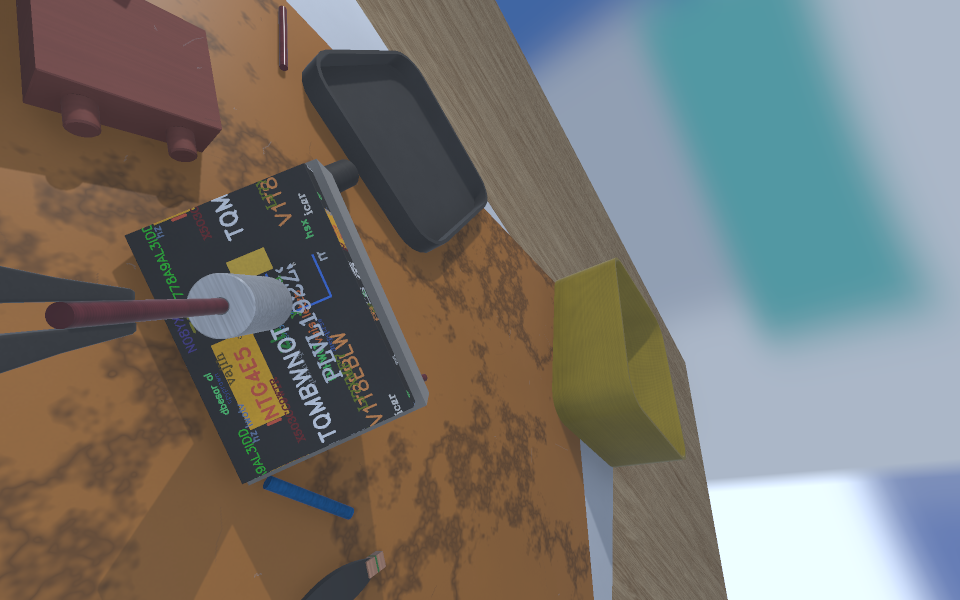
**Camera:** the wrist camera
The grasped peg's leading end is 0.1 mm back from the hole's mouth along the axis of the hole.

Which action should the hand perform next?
It's lined up and straight, so slide it straight in.
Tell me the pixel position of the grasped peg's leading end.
(219, 306)
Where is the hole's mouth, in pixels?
(220, 306)
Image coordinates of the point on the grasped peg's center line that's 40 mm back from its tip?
(83, 314)
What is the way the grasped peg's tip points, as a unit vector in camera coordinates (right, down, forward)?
[-0.07, -0.02, 1.00]
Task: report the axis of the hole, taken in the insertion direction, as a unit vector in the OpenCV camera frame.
[-0.07, -0.02, 1.00]
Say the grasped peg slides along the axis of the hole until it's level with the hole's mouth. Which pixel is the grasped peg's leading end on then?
(220, 306)
